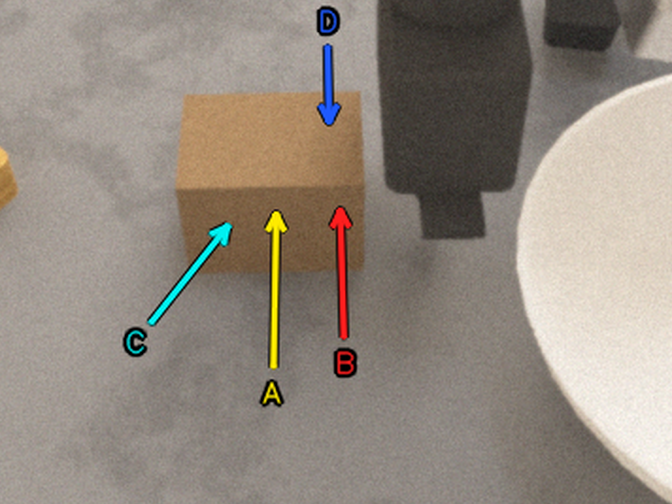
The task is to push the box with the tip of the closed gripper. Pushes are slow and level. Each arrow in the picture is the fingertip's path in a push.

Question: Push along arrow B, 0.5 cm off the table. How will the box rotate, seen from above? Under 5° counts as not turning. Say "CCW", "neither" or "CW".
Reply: CCW
